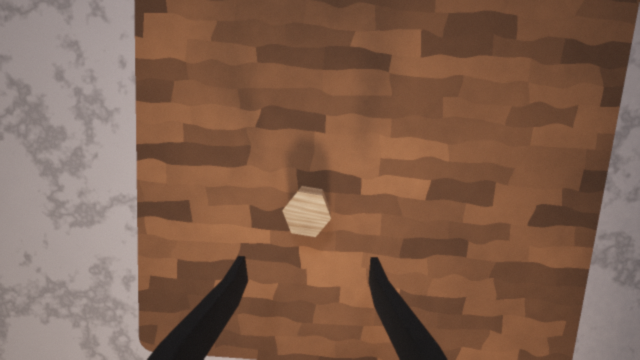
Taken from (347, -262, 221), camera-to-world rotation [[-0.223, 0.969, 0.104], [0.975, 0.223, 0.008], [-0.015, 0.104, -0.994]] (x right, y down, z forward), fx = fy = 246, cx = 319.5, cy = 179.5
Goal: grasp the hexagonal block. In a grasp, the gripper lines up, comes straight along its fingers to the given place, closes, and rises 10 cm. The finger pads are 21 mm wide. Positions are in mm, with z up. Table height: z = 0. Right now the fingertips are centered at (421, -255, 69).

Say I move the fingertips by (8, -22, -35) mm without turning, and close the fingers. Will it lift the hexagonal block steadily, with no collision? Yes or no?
No

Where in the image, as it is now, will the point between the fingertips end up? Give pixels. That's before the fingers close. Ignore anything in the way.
(281, 251)

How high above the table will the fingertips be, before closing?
35 mm

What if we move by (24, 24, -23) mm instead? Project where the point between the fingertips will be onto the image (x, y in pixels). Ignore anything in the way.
(333, 292)

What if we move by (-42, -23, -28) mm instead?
(292, 191)
